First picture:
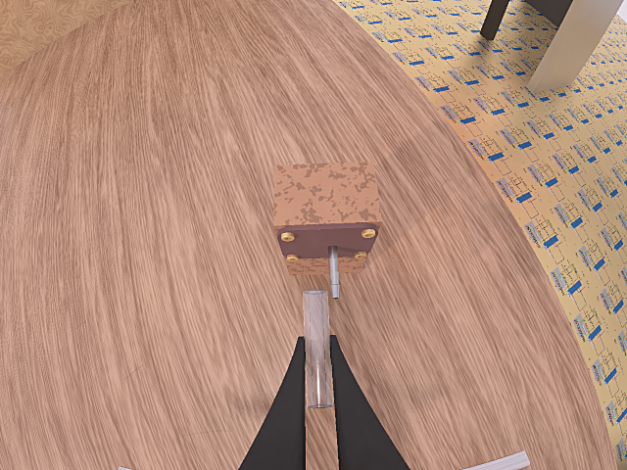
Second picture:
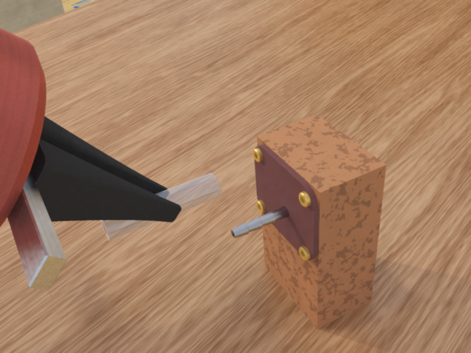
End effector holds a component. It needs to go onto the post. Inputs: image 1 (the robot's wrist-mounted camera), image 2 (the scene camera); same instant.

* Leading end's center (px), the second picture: (215, 184)
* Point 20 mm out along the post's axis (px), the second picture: (191, 251)
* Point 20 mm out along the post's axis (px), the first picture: (337, 337)
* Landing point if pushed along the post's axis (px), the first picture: (315, 289)
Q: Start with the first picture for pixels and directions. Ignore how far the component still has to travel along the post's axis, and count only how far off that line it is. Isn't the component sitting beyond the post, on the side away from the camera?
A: No
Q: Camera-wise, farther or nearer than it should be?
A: Nearer
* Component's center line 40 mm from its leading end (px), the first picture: (319, 383)
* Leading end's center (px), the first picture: (315, 292)
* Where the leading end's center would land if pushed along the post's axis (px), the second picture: (218, 183)
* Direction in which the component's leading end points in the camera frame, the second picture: [0.88, -0.34, 0.34]
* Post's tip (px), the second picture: (233, 234)
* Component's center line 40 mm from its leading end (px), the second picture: (127, 218)
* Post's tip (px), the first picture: (335, 298)
